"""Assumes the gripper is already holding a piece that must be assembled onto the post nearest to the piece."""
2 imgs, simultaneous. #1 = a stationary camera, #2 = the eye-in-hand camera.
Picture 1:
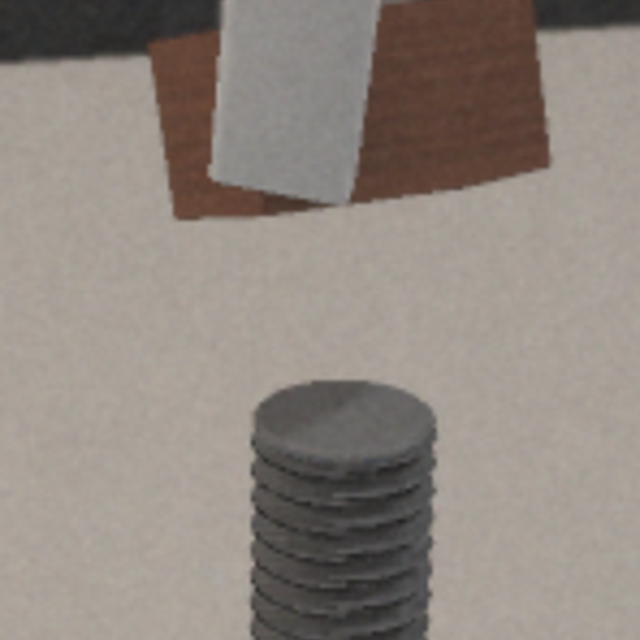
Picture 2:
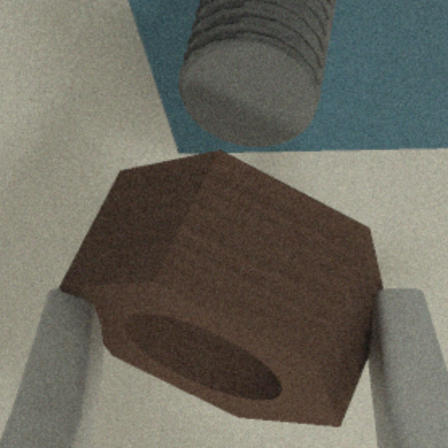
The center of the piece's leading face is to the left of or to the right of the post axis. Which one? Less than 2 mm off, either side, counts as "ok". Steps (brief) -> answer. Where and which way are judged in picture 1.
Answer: Leading end at (362, 194), post at (344, 413)
Gap along the axis ≈ 25.8 mm
Pushed straight on, it lands at (356, 436)
Its miss has a component of 12.9 px right
Scale that way ≈ 9.68 px/mm
Offset = 12.9 / 9.68 = 1.3 mm
So: ok
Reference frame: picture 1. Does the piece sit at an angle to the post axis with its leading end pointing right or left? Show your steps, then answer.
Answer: Leading end at (362, 194)
10 mm back along its center line: (348, 90)
If it were straight, that would be at (365, 93)
The difference has a component of 16.5 px left
At about 10.45 px/mm, that's 16.5 / 10.45 = 1.6 mm
Its tail end leans asin(1.6 / 10) = 9° that way, so its leading end points right
So: Right
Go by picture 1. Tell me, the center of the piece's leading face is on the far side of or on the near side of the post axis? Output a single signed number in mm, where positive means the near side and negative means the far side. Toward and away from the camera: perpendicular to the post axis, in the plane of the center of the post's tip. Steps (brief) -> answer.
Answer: Picture 1: leading end at (362, 194), post at (344, 413)
Picture 2: leading end at (257, 238), post at (247, 99)
Let g be the gap along the axis, d the offset away from picture 1's camera, and s the offset to the right in picture 1
s ≈ 1.3 mm
In picture 1 it looks 21.3 mm out along the axis: 0.91 g + 0.41 d = 21.3
In picture 2 it looks 4.9 mm across the axis (right is positive): -0.95 d - 0.31 s = 4.9
Solving: g = 25.9 mm, d = -5.6 mm
So: 5.6
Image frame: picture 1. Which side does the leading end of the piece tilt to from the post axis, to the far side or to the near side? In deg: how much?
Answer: Near side, 16°
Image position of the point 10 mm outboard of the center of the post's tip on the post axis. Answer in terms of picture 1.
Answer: (346, 324)
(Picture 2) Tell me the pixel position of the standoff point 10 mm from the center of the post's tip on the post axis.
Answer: (235, 152)
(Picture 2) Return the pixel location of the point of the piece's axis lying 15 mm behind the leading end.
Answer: (208, 344)
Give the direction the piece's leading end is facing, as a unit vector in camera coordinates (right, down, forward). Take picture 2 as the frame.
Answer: [0.39, -0.86, 0.32]
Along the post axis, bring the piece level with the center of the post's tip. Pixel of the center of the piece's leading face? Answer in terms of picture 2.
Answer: (285, 91)
